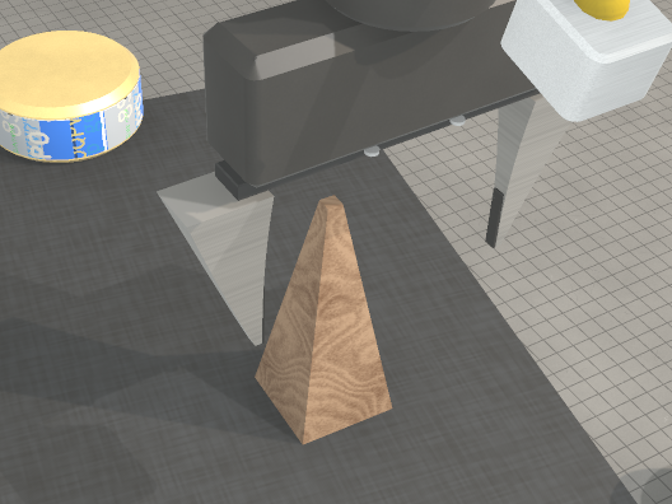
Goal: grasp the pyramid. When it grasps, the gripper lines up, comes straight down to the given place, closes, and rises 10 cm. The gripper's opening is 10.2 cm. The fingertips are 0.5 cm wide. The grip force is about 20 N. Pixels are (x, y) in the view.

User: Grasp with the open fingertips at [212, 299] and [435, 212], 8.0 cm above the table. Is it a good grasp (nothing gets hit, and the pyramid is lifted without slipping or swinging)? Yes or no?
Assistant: Yes
